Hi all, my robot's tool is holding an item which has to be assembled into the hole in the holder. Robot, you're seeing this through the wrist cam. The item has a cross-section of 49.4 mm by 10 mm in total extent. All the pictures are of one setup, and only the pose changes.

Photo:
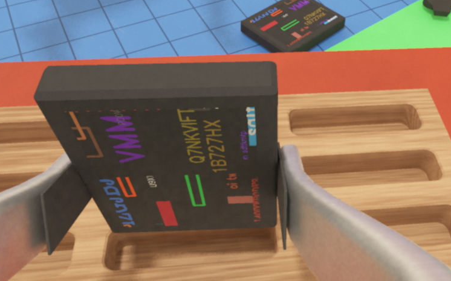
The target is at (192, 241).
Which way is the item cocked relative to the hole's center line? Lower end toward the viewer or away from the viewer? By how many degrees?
3 degrees away
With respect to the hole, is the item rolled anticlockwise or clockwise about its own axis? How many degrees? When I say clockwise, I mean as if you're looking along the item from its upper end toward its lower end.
3 degrees clockwise
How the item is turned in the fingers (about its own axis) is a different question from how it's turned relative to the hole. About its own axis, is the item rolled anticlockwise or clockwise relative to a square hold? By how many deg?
0 degrees
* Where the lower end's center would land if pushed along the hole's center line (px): (199, 234)

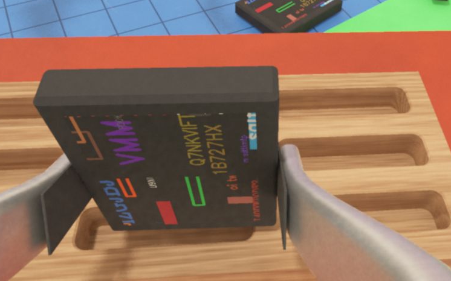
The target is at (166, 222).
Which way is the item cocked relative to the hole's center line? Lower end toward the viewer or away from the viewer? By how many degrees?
3 degrees away
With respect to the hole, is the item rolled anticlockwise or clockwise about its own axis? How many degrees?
2 degrees clockwise
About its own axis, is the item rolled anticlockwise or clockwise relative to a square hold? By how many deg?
0 degrees
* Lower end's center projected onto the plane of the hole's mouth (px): (196, 220)

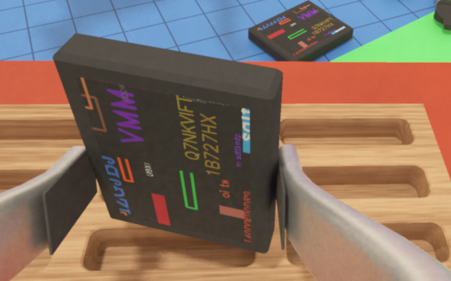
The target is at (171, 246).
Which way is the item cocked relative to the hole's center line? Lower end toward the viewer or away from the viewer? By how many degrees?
2 degrees toward
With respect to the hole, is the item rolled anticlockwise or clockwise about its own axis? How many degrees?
16 degrees clockwise
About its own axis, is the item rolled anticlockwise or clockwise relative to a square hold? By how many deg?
16 degrees clockwise
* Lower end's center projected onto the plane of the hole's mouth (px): (196, 245)

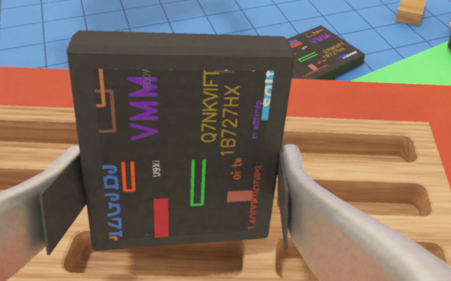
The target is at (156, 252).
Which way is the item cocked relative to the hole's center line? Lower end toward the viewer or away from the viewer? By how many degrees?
7 degrees toward
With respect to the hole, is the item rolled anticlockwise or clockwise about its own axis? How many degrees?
11 degrees anticlockwise
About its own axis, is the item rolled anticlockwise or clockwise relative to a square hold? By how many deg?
8 degrees anticlockwise
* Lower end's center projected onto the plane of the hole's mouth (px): (186, 254)
